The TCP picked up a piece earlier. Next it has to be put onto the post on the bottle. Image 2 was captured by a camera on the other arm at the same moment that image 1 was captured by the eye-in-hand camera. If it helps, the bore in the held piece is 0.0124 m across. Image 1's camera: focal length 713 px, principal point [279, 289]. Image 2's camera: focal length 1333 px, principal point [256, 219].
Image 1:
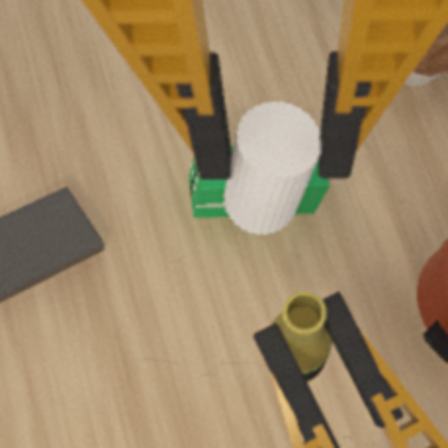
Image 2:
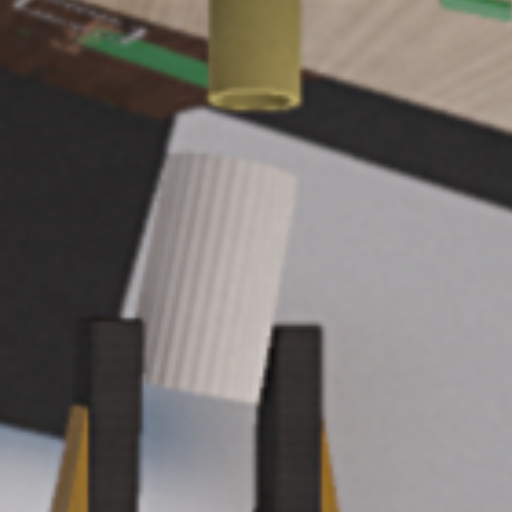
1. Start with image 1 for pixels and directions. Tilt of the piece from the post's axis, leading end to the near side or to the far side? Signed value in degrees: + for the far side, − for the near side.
-4

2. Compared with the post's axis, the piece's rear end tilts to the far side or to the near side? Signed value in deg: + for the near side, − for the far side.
-4

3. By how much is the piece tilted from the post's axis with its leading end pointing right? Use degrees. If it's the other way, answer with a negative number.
-9

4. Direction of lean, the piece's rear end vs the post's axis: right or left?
right

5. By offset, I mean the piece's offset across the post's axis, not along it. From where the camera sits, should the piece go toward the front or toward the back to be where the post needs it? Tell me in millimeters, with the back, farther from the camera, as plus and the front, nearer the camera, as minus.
-27.7 mm
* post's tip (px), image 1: [304, 312]
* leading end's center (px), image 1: [260, 201]
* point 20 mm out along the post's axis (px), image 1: [307, 292]
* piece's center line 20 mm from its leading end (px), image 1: [272, 162]
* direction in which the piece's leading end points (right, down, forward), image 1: [-0.16, 0.31, 0.94]
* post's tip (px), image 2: [254, 101]
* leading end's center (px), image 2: [232, 169]
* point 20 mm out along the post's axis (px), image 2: [252, 275]
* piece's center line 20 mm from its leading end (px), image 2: [205, 313]
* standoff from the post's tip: 3.1 mm
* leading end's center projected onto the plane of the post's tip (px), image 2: [232, 146]
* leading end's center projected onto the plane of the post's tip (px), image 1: [260, 205]
